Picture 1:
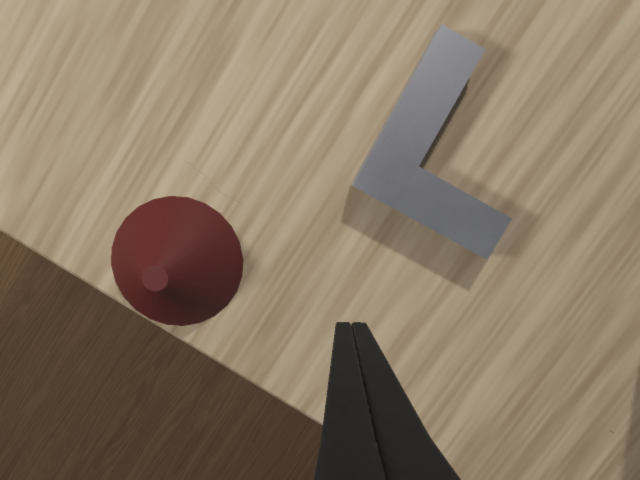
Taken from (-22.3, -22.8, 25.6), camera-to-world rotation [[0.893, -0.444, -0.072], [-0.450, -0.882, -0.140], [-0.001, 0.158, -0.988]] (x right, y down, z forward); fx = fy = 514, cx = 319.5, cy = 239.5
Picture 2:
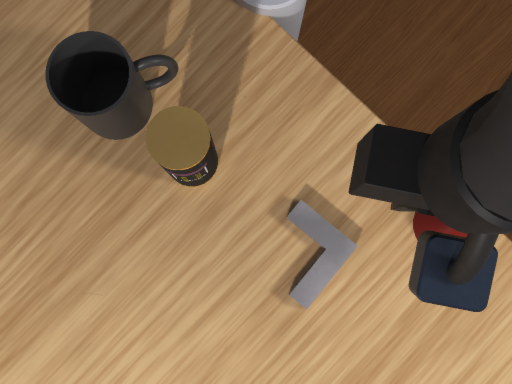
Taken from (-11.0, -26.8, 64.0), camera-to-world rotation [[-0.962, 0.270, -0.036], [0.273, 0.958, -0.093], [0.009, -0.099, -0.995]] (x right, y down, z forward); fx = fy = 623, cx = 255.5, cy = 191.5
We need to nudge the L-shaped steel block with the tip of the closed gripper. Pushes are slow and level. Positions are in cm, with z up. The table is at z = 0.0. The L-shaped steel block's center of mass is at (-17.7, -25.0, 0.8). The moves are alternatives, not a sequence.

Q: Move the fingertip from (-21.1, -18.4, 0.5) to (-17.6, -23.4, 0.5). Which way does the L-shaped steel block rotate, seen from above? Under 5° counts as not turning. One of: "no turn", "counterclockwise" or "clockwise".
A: clockwise

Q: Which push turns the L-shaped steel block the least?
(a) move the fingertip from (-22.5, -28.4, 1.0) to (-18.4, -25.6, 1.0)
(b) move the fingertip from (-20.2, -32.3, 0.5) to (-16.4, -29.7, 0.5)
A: (a)

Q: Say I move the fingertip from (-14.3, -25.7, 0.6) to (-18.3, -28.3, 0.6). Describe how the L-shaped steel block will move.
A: It slides, and turns clockwise by about 25° (seen from above).

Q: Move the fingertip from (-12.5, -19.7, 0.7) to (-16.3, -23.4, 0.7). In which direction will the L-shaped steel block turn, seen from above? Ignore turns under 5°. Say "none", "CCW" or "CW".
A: none

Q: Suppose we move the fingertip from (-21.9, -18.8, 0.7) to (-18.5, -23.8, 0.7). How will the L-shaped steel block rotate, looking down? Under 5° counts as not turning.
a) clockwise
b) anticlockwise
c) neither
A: c

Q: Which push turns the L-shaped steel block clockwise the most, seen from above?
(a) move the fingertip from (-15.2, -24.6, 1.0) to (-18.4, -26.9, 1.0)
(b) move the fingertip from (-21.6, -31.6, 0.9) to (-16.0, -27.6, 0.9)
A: (a)
